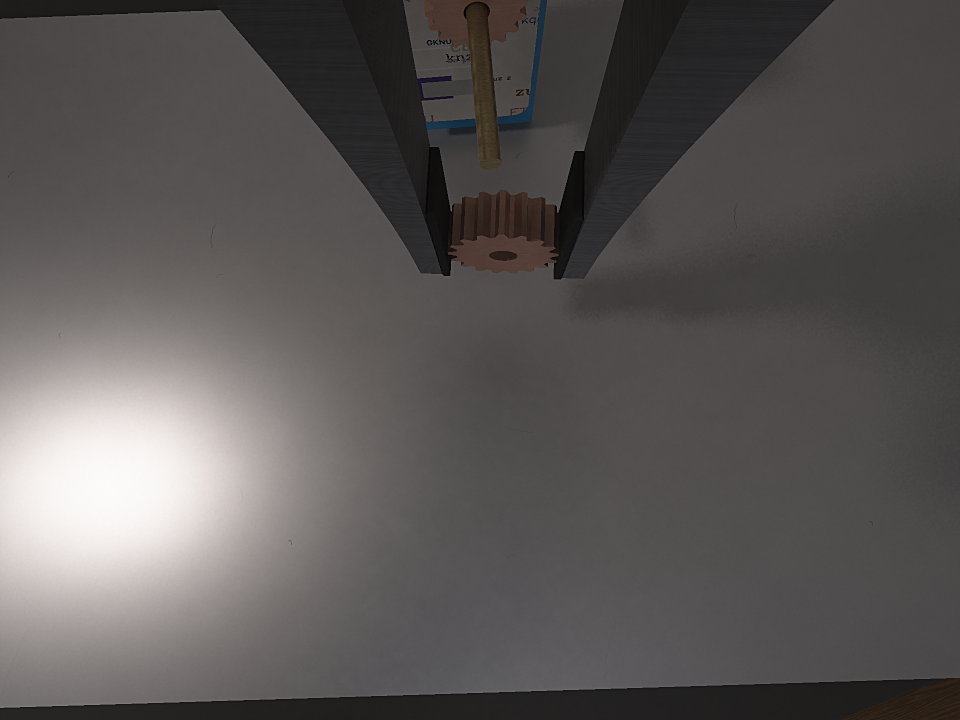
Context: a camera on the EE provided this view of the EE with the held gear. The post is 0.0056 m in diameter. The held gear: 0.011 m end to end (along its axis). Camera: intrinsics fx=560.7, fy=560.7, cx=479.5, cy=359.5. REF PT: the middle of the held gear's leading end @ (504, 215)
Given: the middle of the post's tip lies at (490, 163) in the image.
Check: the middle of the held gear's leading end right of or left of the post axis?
Right
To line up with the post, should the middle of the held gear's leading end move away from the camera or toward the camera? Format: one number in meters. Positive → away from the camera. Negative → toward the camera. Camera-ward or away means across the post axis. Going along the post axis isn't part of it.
-0.0015
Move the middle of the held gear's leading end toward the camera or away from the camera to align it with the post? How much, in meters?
0.0015 m toward
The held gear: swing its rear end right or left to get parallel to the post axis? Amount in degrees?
7° right
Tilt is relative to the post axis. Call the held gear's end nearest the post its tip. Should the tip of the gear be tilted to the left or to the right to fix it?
The tip should be tilted to the left.
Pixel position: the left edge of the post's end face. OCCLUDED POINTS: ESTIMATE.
(479, 165)
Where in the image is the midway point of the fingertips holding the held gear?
(502, 251)
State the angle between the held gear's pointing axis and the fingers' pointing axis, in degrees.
90
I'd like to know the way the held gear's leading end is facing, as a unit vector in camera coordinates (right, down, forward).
[0.04, -0.99, 0.16]
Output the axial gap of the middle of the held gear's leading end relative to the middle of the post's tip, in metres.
0.0136
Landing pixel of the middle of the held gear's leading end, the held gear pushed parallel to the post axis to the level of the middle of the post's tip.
(500, 165)
